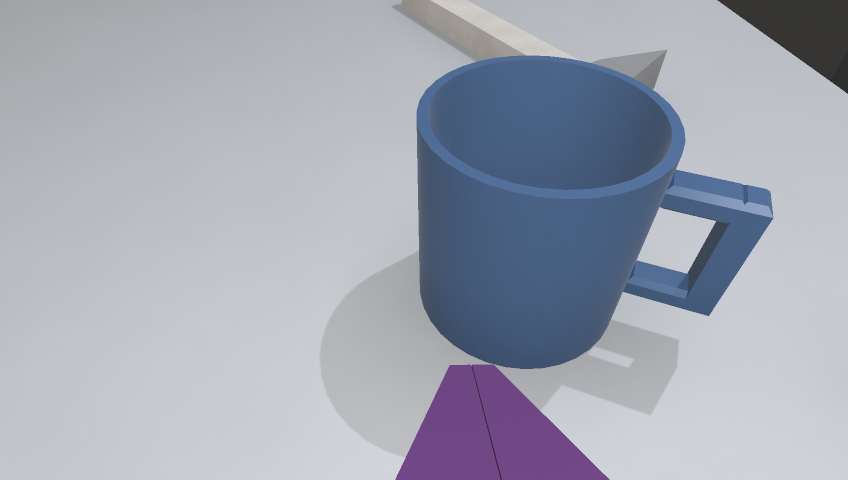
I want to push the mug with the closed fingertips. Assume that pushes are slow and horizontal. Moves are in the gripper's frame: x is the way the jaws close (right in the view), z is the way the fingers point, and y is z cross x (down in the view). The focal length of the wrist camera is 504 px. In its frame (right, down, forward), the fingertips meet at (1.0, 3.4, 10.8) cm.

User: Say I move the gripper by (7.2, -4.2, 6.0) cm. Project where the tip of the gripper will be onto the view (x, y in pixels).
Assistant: (681, 180)

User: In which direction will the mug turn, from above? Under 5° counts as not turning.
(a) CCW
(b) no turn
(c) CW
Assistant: a

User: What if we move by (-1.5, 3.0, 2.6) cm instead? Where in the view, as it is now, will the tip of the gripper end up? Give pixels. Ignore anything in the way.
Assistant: (404, 452)

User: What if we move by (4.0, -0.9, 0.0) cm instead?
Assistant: (662, 352)

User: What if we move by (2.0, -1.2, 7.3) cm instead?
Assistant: (508, 264)
